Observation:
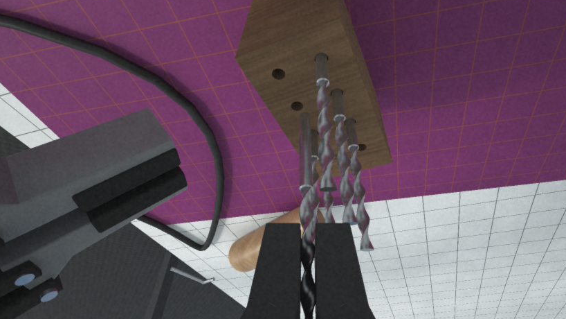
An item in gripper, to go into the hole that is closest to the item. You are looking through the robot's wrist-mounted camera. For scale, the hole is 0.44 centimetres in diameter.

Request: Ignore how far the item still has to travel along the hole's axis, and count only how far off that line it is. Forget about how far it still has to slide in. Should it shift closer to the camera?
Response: No
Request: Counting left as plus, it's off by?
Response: -2.6 mm
